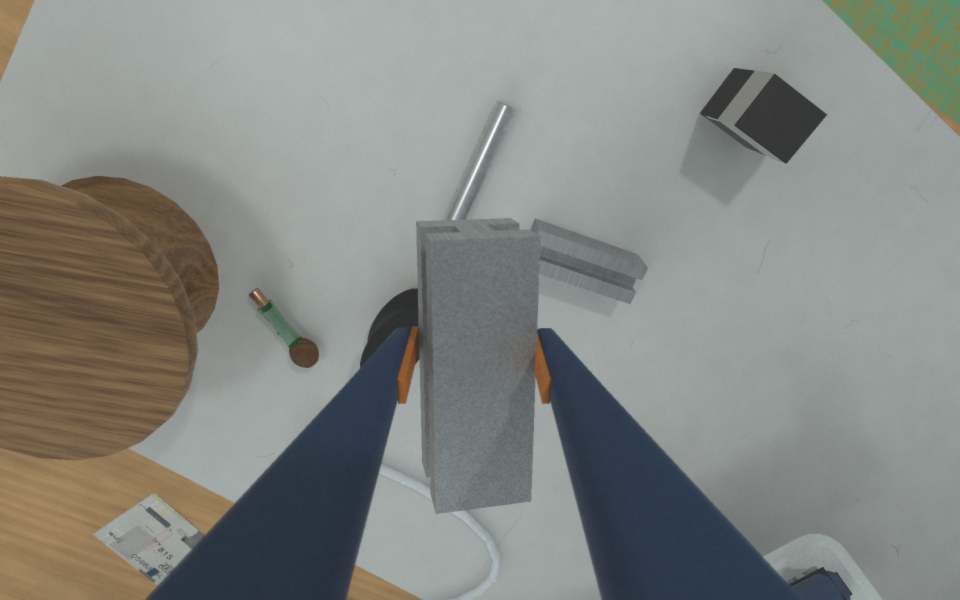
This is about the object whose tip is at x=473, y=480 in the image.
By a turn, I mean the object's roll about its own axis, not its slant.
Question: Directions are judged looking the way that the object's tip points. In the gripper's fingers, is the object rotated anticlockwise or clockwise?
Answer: anticlockwise
